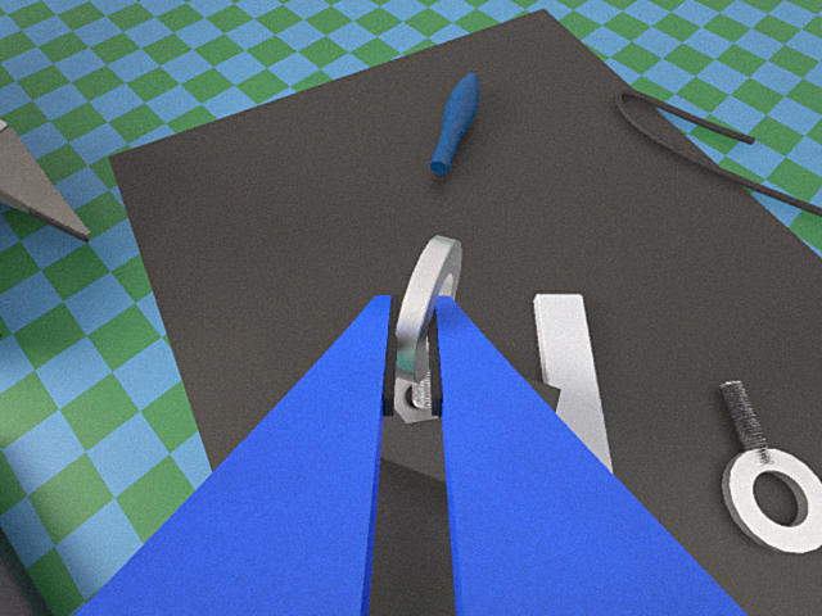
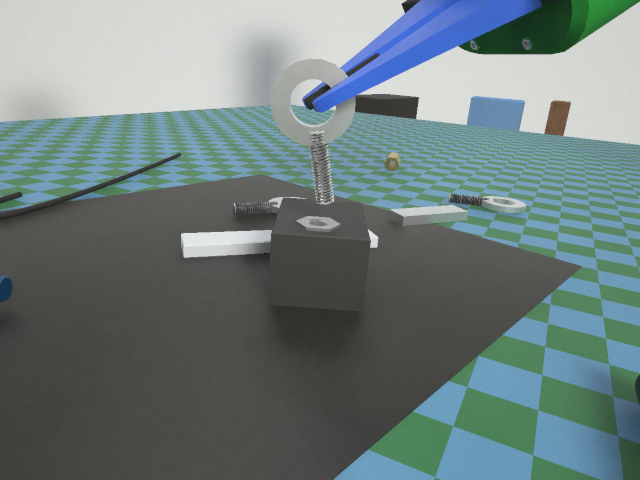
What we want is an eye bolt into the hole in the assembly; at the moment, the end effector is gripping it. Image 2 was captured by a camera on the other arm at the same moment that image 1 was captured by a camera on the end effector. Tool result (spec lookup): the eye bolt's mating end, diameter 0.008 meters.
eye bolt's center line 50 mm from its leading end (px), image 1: (431, 285)
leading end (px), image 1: (425, 398)
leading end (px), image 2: (325, 201)
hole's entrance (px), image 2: (318, 222)
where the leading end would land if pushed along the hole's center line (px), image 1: (425, 405)
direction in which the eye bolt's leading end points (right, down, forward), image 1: [-0.01, 0.62, 0.78]
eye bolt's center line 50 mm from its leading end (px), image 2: (310, 80)
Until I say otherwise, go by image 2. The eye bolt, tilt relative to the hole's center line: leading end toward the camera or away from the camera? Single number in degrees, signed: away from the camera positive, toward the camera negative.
4
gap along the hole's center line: 8 mm
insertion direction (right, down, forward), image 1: [-0.01, 0.45, 0.89]
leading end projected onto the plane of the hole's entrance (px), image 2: (323, 220)
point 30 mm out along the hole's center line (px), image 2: (323, 152)
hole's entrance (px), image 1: (417, 394)
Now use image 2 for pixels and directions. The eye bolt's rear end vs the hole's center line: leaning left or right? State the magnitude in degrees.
left, 11 degrees
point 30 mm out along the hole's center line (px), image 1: (418, 361)
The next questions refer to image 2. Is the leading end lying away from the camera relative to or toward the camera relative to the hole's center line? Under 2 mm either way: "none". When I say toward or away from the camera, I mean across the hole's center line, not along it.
away
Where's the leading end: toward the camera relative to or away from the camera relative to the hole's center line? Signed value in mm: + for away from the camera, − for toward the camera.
3
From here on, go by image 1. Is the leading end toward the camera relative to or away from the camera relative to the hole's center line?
toward
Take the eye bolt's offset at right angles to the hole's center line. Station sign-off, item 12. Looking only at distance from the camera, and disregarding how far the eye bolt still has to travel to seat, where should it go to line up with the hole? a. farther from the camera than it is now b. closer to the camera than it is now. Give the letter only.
a
